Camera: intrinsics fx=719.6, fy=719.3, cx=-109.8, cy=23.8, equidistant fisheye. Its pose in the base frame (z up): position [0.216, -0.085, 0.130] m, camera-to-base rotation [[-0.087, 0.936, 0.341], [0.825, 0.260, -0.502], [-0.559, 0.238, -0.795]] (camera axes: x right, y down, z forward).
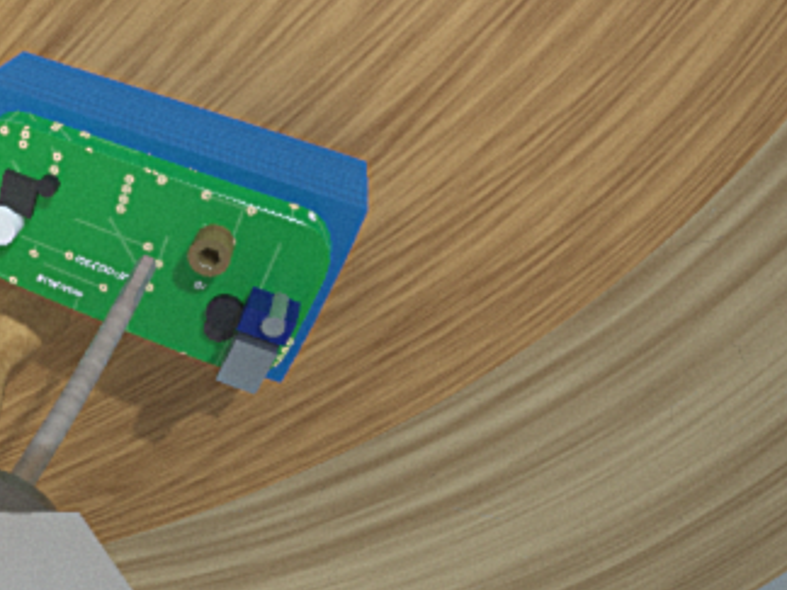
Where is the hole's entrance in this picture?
[208, 257]

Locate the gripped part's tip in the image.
[147, 262]

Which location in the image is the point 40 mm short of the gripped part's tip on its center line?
[29, 467]

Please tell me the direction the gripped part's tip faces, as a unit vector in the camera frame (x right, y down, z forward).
[0.56, -0.31, 0.77]

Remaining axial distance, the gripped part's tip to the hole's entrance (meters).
0.0119 m

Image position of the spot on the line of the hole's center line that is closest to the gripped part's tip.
[192, 299]

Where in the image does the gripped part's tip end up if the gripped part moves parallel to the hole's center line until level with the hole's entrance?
[167, 224]

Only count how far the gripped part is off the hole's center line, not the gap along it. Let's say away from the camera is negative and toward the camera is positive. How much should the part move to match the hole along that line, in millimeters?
-2.8 mm

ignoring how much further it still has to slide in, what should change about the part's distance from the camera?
make it farther

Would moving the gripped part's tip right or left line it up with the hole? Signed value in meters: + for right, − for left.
0.0085

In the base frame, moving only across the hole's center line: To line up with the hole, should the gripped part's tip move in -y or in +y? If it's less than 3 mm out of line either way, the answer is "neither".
+y

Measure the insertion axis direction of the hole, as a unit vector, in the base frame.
[0.00, 0.00, -1.00]

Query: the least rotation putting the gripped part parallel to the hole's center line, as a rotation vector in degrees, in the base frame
[0, -5, 0]

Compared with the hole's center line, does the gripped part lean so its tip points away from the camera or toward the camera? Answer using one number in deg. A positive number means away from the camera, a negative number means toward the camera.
-5

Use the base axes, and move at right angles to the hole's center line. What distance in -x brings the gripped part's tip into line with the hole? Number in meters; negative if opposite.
-0.0034

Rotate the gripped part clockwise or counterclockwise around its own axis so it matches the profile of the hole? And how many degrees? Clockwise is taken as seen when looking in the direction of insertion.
Can't tell exactly from this view: probably between 24° clockwise and 12° counterclockwise. A closer look or another angle would help.
